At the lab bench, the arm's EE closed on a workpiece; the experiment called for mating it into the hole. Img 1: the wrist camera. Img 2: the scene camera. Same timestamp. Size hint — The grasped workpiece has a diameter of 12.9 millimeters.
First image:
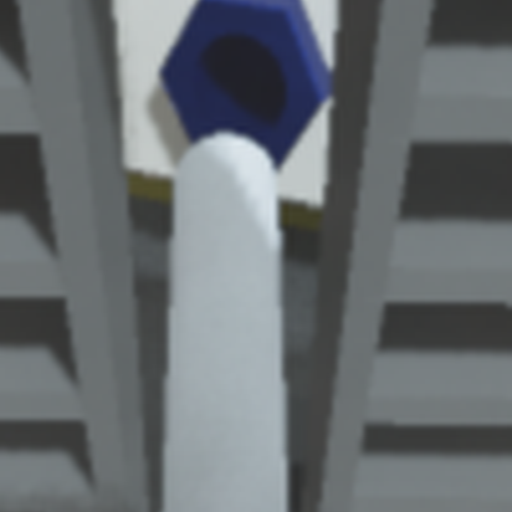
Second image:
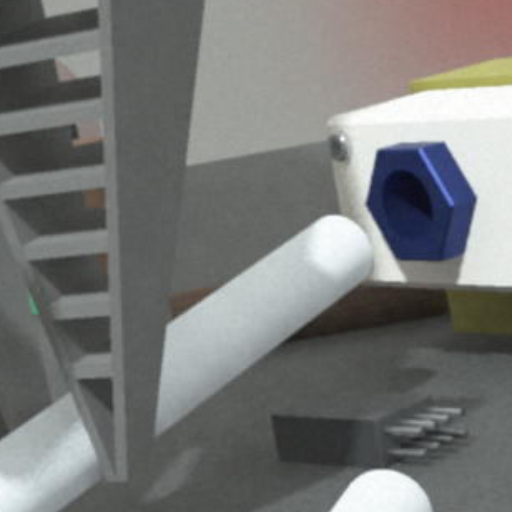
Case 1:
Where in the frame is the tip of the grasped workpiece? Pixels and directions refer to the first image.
(225, 186)
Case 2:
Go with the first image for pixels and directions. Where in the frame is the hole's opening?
(239, 89)
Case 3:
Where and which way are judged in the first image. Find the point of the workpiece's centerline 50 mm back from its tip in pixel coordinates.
(225, 471)
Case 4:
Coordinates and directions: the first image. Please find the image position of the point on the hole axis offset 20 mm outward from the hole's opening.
(195, 150)
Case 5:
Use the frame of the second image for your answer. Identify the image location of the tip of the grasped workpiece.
(340, 250)
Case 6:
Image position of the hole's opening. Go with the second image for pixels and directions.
(407, 205)
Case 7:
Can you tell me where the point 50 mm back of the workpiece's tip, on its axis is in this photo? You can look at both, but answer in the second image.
(182, 365)
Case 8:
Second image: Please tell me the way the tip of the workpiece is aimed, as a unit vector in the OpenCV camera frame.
[0.57, -0.27, 0.77]
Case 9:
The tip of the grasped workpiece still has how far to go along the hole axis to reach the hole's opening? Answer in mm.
21 mm
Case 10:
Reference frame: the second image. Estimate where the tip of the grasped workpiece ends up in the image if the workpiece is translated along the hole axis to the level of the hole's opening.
(426, 223)
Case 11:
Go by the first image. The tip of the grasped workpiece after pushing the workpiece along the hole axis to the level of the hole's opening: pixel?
(268, 120)
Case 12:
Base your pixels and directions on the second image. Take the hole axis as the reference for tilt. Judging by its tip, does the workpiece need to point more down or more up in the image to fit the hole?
down
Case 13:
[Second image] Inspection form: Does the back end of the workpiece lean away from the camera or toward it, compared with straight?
The back end leans 15° toward the camera.
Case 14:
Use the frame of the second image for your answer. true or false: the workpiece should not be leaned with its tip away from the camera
true
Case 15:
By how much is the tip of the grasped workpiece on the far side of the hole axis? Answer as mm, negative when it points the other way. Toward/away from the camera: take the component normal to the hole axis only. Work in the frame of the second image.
-4
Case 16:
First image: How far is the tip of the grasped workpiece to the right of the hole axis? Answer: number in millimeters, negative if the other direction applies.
4
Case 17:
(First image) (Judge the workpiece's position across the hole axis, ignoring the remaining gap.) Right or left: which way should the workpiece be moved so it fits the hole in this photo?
left
